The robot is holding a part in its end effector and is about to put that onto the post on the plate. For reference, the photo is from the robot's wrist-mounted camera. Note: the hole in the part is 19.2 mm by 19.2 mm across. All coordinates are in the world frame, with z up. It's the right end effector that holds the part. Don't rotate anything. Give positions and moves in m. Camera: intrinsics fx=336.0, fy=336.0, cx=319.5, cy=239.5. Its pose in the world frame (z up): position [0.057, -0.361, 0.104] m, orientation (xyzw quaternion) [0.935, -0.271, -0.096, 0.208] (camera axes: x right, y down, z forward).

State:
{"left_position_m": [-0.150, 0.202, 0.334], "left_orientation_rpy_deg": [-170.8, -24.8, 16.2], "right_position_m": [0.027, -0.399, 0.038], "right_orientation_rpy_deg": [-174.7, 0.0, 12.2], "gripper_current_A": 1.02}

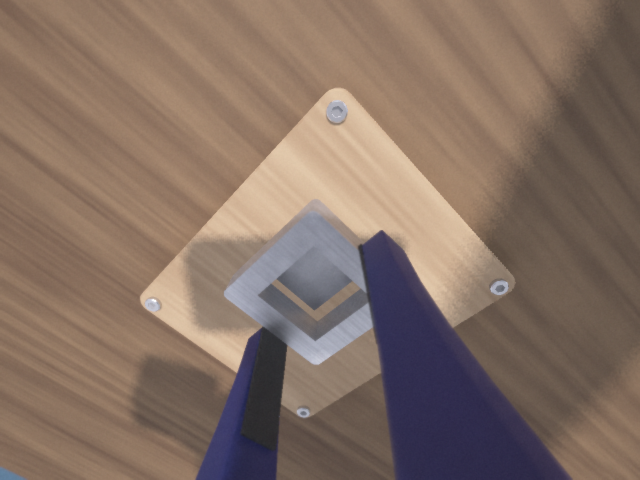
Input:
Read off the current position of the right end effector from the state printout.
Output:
[0.027, -0.399, 0.038]

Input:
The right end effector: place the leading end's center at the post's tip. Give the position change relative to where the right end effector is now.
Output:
[-0.001, 0.001, -0.002]
